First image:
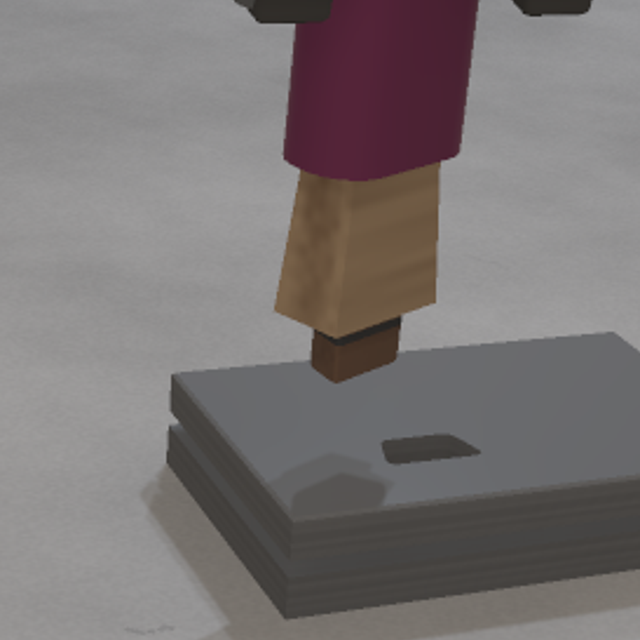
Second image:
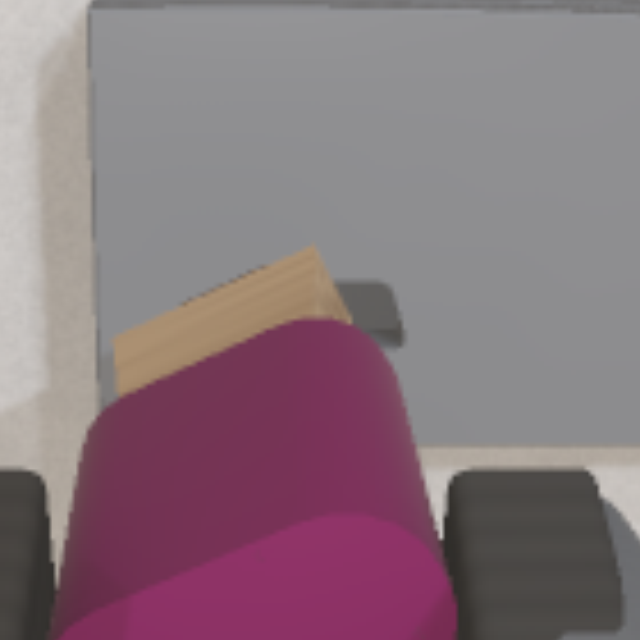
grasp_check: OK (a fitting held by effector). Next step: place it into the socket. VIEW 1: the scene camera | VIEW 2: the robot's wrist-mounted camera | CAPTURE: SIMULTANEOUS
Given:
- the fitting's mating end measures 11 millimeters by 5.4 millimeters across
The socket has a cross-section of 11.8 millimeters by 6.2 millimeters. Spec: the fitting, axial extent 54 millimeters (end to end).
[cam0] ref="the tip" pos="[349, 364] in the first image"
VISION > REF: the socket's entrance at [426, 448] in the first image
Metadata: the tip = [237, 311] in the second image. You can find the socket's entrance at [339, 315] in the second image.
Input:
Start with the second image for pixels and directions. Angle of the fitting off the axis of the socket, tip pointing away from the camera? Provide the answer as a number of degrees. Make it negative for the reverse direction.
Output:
-1
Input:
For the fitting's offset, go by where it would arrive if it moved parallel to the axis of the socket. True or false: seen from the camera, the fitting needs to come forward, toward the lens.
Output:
False
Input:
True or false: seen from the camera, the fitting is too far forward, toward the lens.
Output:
True
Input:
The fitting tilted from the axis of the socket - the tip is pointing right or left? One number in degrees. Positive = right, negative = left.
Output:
-1
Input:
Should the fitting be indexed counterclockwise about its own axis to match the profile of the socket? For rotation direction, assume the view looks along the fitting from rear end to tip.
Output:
No
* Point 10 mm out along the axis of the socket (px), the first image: [434, 367]
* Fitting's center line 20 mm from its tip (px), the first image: [367, 197]
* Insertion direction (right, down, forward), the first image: [-0.08, 0.94, 0.33]
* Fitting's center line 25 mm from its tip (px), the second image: [241, 435]
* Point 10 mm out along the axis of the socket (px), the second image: [345, 355]
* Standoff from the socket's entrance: 10 mm
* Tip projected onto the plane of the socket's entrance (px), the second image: [238, 275]
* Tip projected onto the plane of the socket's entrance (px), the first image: [342, 442]
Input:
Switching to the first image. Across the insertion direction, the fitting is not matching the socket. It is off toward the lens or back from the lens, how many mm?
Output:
Toward the lens, 1 mm.
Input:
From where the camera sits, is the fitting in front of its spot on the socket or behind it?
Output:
in front
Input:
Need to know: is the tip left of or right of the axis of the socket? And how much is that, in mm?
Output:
10 mm left
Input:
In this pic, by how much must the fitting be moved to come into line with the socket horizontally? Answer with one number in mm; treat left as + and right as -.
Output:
-10 mm
